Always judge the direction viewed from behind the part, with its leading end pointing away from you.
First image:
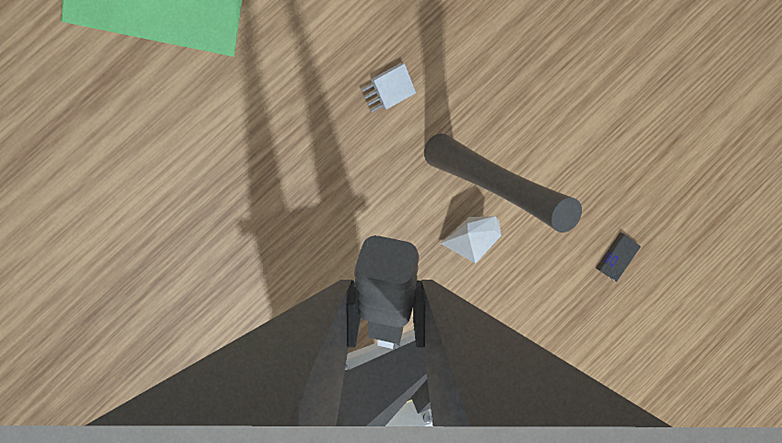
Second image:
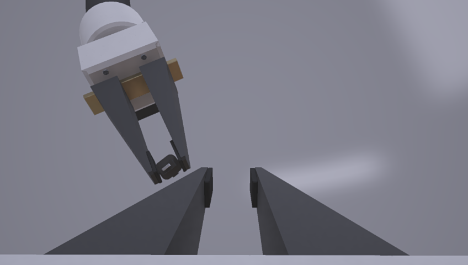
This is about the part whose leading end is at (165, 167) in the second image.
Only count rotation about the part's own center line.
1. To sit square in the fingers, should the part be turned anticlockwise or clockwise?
Anticlockwise
